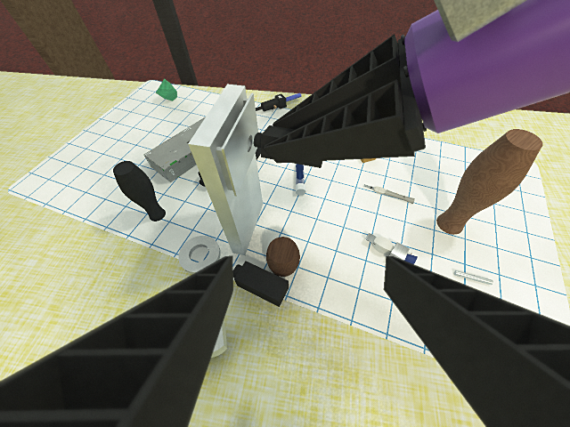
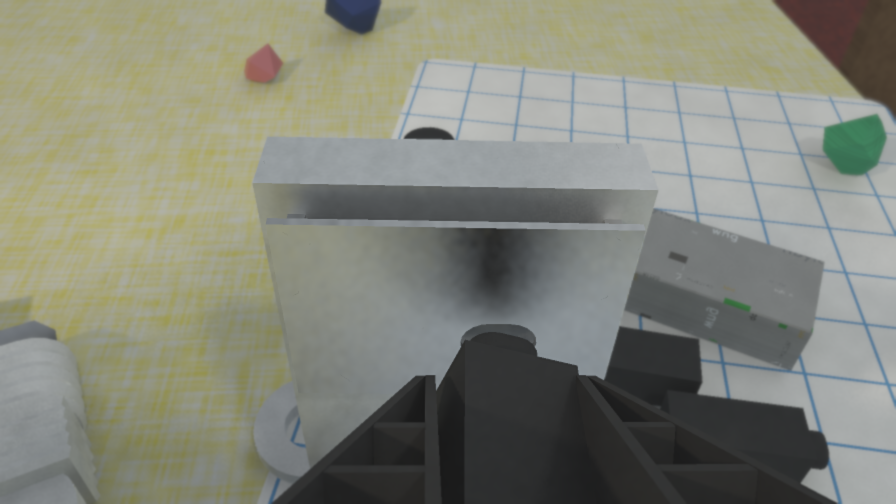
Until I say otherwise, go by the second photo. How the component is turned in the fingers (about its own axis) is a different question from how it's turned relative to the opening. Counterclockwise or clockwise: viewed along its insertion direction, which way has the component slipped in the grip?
It has slipped clockwise in the grip.
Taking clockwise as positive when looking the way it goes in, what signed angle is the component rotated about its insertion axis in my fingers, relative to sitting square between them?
17°
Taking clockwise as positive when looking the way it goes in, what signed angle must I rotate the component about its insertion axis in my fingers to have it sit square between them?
-17°
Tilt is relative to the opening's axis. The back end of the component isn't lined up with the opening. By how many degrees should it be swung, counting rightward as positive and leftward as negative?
+2°
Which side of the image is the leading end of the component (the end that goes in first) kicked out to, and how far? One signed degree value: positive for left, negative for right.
-2°
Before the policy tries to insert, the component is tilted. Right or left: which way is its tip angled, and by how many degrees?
Right, 2 degrees
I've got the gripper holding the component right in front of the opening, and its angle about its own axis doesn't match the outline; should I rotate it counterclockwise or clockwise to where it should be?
Rotate it 17° counterclockwise.
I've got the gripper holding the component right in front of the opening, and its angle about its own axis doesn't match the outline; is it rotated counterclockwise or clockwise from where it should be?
It's rotated 17° clockwise from where it should be.
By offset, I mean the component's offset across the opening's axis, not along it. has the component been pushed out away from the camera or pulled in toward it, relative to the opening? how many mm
pulled in toward the camera, 5.0 mm
